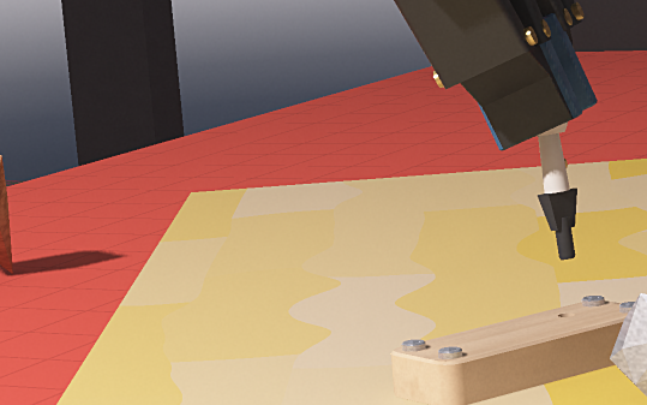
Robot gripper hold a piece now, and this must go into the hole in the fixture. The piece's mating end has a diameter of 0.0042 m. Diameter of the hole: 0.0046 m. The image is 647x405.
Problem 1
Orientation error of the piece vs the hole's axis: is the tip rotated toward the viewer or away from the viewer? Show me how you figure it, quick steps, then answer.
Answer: Tip at (567, 258)
30 mm back along its center line: (549, 142)
If it were straight, that would be at (560, 141)
The difference has a component of 1.6 px away from the viewer
At about 0.57 px/mm, that's 1.6 / 0.57 = 2.8 mm
Its back end leans asin(2.8 / 30) = 5° that way, so its tip points toward the viewer
Answer: Toward
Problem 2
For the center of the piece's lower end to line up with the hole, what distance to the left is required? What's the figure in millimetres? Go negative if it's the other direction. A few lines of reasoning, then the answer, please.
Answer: Tip at (567, 258), hole at (566, 315)
Gap along the axis ≈ 14.8 mm
Pushed straight in, it lands at (571, 315)
Its miss has a component of 4.7 px to the right
Scale that way ≈ 3.93 px/mm
Offset = 4.7 / 3.93 = 1.2 mm
Answer: 1.2
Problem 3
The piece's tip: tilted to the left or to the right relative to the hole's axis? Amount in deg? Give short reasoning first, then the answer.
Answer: Tip at (567, 258)
30 mm back along its center line: (549, 142)
If it were straight, that would be at (560, 141)
The difference has a component of 10.6 px to the left
At about 3.98 px/mm, that's 10.6 / 3.98 = 2.7 mm
Its back end leans asin(2.7 / 30) = 5° that way, so its tip points to the right
Answer: Right, 5 degrees
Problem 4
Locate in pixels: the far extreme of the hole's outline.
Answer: (566, 313)
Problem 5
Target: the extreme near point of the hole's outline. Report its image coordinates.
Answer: (566, 317)
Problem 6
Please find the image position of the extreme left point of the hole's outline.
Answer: (557, 315)
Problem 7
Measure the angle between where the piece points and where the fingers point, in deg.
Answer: 16 degrees
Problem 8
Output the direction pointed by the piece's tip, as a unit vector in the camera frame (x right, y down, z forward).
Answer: [0.16, 0.98, 0.11]
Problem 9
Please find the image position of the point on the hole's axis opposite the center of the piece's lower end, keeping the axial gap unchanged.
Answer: (562, 258)
